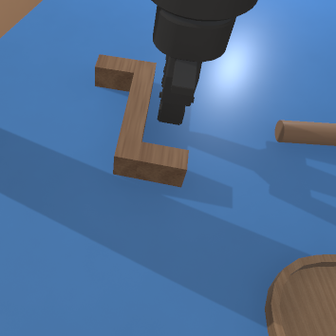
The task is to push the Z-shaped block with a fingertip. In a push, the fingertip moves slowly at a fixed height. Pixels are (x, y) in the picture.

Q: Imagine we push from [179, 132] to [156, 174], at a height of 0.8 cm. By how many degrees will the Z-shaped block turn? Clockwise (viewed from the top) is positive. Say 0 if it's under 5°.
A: 12
